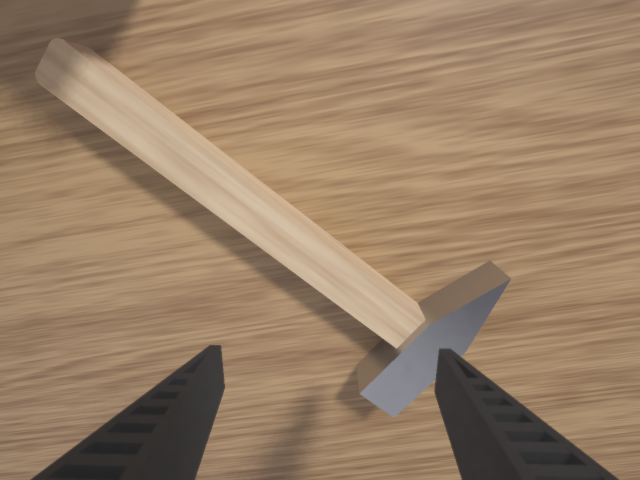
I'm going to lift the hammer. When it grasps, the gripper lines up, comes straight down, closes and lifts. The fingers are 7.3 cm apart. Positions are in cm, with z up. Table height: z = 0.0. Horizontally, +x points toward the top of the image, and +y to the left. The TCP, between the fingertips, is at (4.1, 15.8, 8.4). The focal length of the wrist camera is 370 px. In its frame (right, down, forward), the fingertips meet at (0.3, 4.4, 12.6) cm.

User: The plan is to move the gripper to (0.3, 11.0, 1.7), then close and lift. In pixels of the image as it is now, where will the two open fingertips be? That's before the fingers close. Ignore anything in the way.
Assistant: (350, 350) and (486, 352)

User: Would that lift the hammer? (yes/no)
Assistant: yes
